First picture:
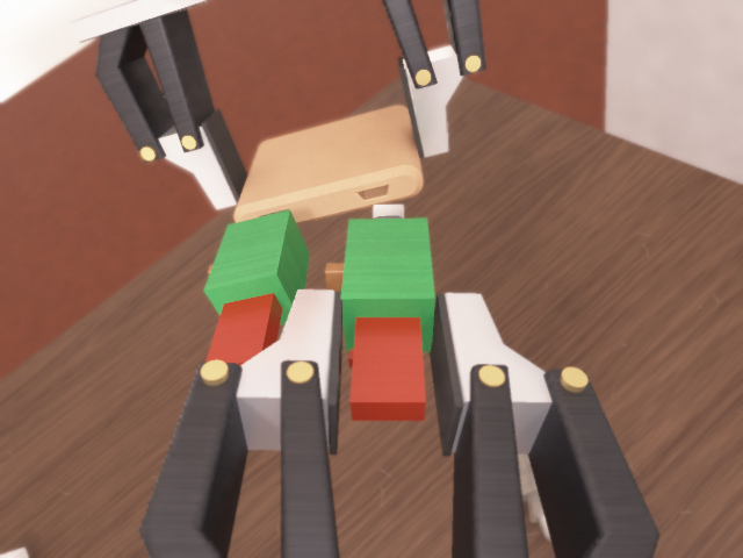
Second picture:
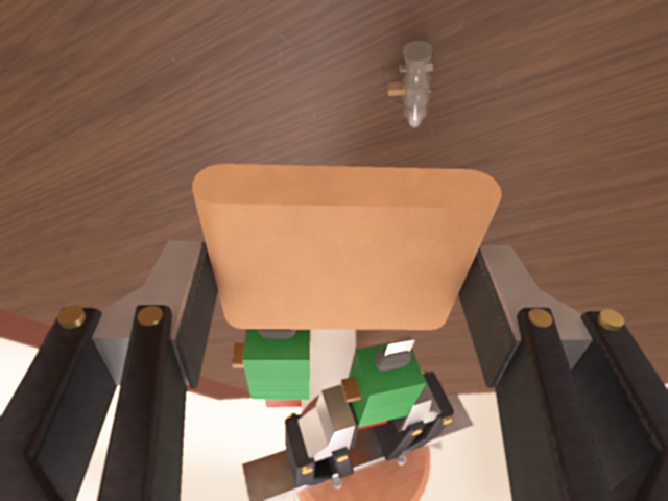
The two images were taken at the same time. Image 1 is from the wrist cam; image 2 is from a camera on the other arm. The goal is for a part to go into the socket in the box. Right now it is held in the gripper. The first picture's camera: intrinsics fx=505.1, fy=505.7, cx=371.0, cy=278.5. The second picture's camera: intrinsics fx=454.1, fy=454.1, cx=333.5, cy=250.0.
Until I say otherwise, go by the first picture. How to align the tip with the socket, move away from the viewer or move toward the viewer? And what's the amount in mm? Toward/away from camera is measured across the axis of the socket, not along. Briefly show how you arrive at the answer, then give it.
The first picture: tip at (388, 207), socket at (374, 193)
The second picture: tip at (400, 339), socket at (391, 314)
Let g be the gap along the axis, d the offset away from the first picture's camera, and s the offset to the right in the first picture
s ≈ 4.2 mm
In the first picture it looks 4.2 mm out along the axis: 0.51 g + 0.86 d - 0.02 s = 4.2
In the second picture it looks 6.6 mm out along the axis: 0.55 g - 0.72 d - 0.43 s = 6.6
Solving: g = 12.3 mm, d = -2.3 mm
=> away, 2.3 mm

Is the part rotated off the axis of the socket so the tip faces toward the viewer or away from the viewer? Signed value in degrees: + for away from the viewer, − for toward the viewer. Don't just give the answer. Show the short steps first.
Tip at (388, 207)
50 mm back along its center line: (388, 330)
If it were straight, that would be at (396, 328)
The difference has a component of 1.4 px away from the viewer
At about 3.12 px/mm, that's 1.4 / 3.12 = 0.4 mm
Its back end leans asin(0.4 / 50) = 0° that way
=> 0

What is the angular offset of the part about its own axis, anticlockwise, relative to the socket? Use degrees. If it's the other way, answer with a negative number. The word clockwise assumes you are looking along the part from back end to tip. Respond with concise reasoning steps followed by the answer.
Across its tip, its midline runs from (374, 207) to (403, 207)
Matched to the socket, that would run from (374, 210) to (402, 204)
So it's rolled about 13° clockwise
=> -13

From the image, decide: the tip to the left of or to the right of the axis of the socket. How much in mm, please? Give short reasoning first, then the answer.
Tip at (388, 207), socket at (374, 193)
Gap along the axis ≈ 12.3 mm
Pushed straight in, it lands at (387, 186)
Its miss has a component of 13.3 px to the right
Scale that way ≈ 3.14 px/mm
Offset = 13.3 / 3.14 = 4.2 mm
=> right, 4.2 mm

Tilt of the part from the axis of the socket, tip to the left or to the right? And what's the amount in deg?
right, 2 deg

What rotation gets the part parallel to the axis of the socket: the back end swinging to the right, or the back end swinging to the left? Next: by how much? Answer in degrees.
right, 2 deg
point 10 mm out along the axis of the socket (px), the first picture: (374, 210)
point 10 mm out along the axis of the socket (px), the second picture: (386, 331)
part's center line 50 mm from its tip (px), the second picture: (376, 400)
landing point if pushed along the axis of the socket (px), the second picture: (407, 318)
